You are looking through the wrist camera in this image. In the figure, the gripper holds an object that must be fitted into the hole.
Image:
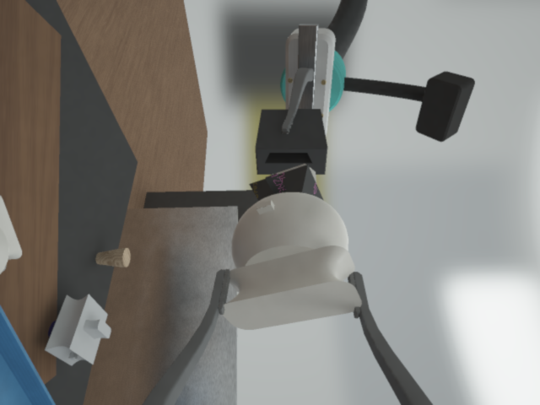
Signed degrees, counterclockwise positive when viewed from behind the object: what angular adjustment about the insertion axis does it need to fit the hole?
-22
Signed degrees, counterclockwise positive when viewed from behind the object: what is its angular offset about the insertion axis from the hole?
+22
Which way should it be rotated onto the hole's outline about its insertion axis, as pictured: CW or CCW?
CW
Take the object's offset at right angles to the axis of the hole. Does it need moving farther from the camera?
Yes.
